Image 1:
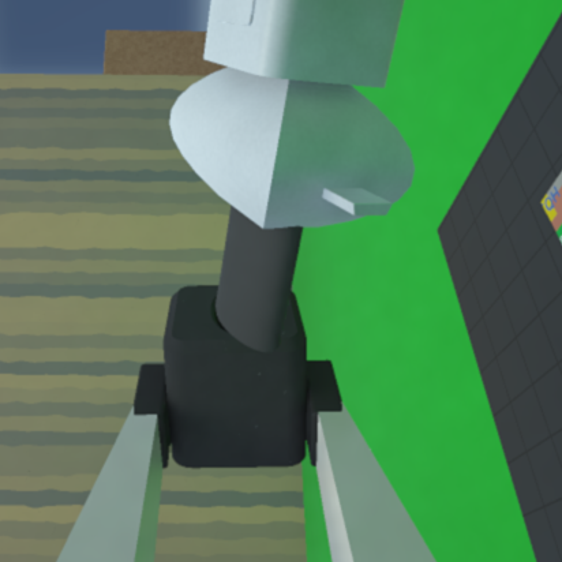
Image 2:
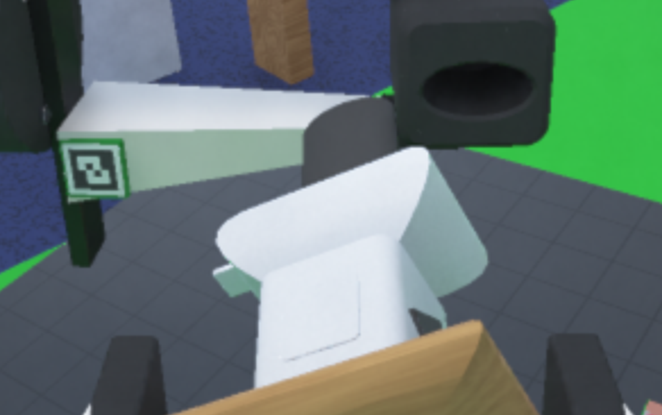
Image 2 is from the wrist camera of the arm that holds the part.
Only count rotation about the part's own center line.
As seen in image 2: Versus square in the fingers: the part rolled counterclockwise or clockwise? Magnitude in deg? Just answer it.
25° counterclockwise
